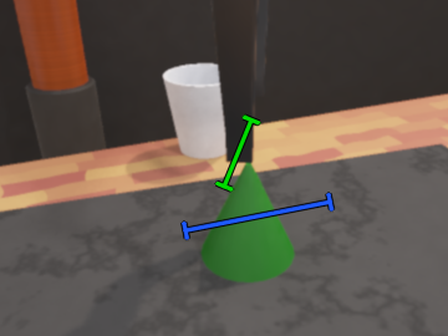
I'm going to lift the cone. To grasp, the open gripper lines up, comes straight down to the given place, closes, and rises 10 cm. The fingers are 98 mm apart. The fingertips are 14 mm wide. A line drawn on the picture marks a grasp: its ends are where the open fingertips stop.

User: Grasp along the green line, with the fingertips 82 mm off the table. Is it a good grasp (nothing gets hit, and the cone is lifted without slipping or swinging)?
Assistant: No.
